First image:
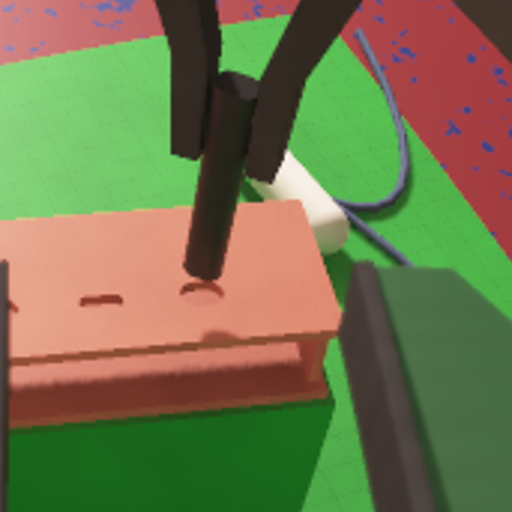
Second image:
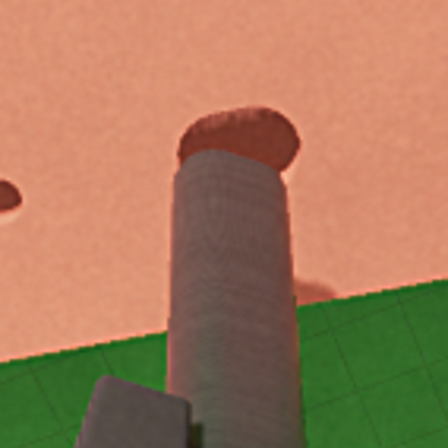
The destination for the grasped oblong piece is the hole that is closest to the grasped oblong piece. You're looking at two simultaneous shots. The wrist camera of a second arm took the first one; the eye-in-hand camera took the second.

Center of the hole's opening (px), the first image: [202, 293]
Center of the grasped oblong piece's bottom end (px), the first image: [202, 268]
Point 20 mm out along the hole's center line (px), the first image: [210, 240]
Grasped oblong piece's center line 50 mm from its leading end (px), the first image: [228, 136]
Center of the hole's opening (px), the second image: [239, 154]
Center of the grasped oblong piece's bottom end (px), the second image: [230, 193]
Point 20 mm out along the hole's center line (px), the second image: [238, 237]
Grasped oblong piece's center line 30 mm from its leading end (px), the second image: [234, 380]
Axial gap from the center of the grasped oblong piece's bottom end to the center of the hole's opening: 10 mm
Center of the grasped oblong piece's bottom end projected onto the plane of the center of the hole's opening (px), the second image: [230, 155]
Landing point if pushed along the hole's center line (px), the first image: [199, 293]
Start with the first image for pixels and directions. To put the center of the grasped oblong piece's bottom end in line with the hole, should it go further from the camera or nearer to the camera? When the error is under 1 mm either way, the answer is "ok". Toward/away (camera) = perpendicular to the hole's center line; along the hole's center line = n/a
ok
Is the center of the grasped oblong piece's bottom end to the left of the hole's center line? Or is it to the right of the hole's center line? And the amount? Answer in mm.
Left, 1 mm
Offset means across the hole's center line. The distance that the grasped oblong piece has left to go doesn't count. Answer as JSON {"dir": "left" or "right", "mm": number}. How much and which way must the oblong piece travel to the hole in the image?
{"dir": "right", "mm": 1}
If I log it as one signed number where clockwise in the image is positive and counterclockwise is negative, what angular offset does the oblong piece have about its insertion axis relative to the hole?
31°
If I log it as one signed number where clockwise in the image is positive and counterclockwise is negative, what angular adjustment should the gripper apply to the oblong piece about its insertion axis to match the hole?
-31°
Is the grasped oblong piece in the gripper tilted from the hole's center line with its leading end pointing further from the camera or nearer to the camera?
Further
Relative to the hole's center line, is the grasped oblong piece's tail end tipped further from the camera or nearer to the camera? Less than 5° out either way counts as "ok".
Nearer
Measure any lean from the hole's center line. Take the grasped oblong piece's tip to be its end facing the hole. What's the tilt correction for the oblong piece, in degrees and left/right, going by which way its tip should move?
2° right
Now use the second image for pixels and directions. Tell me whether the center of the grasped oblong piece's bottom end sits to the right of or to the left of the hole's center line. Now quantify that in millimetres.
Left, 1 mm
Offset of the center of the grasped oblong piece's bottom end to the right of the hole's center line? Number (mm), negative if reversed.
-1
